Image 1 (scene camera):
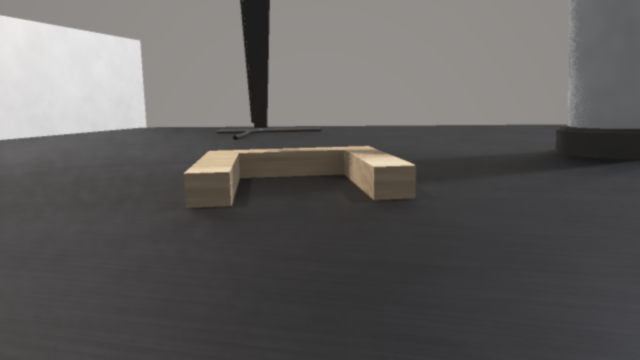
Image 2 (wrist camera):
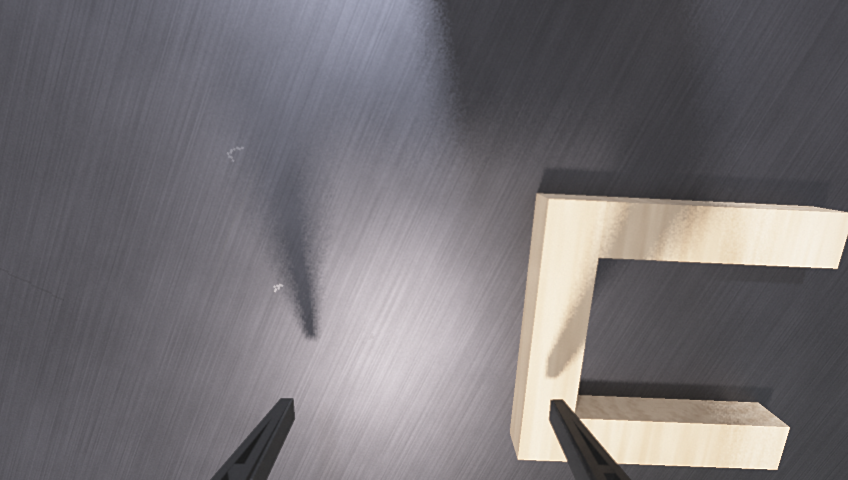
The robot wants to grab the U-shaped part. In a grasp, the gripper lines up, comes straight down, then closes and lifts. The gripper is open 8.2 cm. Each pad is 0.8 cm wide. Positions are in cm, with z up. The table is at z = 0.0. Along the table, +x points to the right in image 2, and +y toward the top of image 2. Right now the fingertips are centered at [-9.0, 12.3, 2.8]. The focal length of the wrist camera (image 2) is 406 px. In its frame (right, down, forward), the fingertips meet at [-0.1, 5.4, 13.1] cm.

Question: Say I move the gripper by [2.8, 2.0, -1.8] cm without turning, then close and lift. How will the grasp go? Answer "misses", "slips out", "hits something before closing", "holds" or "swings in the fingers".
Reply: holds
